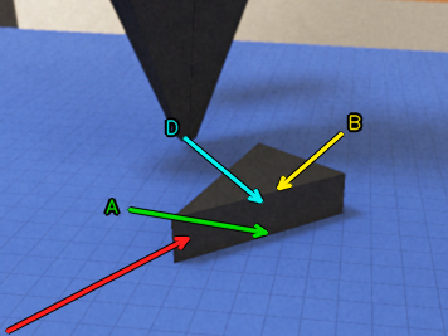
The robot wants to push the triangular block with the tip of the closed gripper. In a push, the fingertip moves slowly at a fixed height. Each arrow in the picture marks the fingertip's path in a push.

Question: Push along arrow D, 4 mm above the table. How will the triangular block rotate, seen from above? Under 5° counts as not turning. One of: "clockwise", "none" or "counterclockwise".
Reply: clockwise
